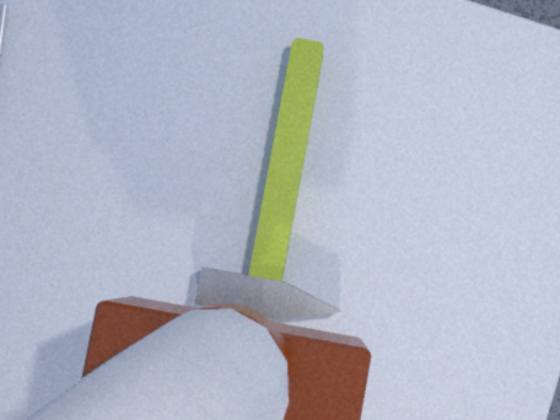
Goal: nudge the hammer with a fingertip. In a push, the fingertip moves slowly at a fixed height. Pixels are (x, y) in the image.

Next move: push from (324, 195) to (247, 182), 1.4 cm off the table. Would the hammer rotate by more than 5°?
Yes.
